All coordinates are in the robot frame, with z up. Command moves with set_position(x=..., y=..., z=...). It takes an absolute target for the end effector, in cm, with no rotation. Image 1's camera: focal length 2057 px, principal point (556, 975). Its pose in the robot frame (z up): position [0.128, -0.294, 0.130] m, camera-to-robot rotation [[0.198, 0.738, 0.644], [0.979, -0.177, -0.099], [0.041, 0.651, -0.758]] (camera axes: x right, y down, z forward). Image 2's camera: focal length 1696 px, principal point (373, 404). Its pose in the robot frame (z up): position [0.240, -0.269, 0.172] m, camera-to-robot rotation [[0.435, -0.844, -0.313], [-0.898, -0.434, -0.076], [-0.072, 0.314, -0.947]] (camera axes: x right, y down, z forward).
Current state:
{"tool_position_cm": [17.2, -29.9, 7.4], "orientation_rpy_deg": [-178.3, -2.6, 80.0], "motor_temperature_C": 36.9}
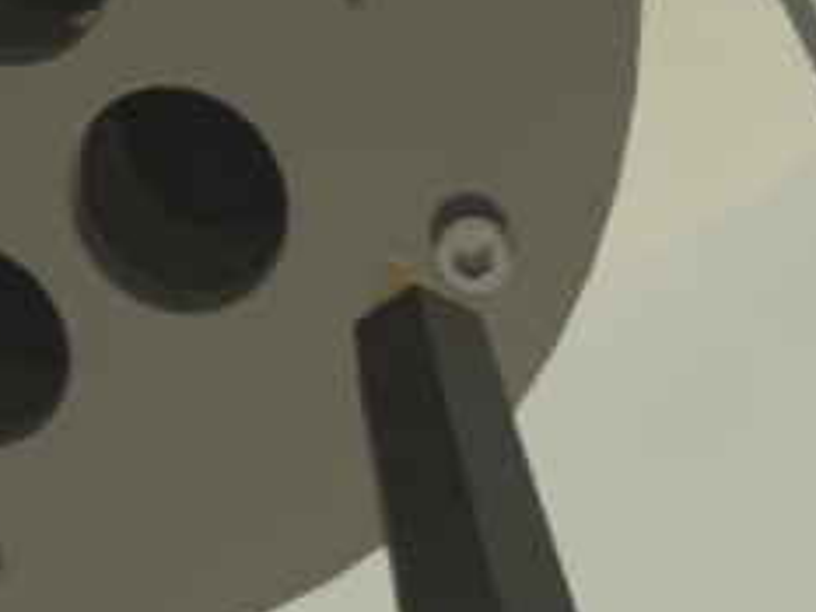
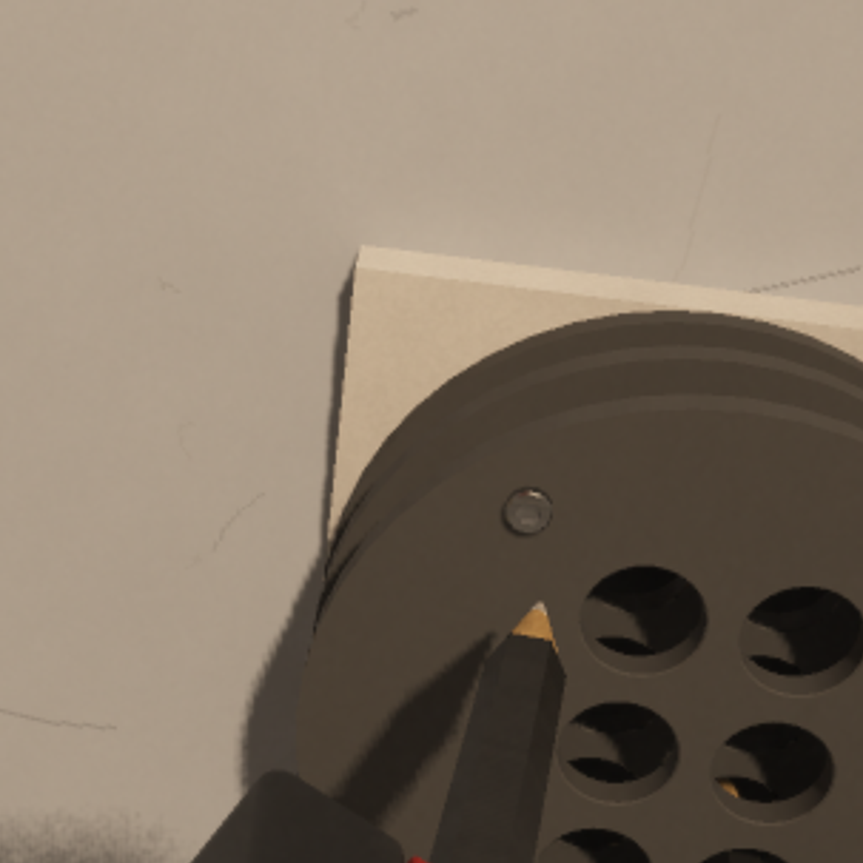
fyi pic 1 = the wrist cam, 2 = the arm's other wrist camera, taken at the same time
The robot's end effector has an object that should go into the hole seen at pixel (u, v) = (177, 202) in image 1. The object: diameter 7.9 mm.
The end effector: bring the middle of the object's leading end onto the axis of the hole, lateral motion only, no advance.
set_position(x=16.9, y=-31.4, z=7.3)
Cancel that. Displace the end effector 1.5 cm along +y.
set_position(x=17.2, y=-28.4, z=7.4)
